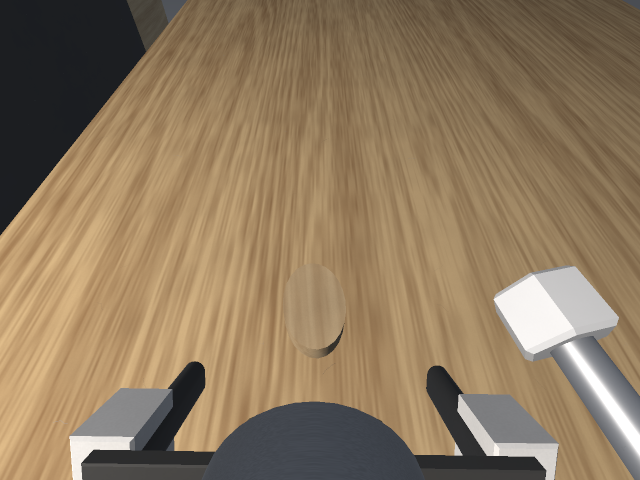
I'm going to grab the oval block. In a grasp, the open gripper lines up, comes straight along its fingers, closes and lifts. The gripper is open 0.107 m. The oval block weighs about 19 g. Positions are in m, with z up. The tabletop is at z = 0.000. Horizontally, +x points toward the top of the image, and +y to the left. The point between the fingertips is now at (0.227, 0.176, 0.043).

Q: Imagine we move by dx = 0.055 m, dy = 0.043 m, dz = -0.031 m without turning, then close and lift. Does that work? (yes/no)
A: no

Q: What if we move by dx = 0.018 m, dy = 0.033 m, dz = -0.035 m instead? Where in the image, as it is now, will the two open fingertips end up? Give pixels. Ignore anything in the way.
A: (173, 361) and (349, 364)

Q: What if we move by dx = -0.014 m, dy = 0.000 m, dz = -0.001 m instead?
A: (199, 409) and (432, 413)

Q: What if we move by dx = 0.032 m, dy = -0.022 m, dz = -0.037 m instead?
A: (266, 341) and (434, 344)

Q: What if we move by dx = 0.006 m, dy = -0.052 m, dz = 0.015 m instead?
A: (313, 354) and (544, 358)
